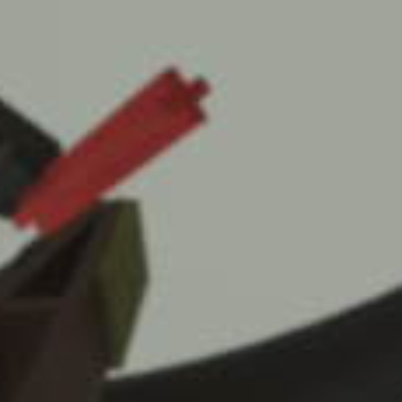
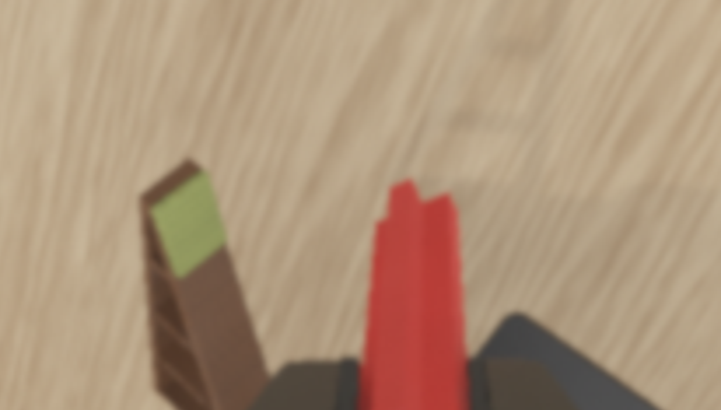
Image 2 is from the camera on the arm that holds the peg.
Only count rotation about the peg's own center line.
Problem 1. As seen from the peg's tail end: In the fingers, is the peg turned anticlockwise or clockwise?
anticlockwise
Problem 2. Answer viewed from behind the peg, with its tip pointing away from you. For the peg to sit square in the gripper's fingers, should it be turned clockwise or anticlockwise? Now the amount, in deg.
clockwise, 24°
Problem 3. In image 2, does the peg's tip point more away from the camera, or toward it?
away
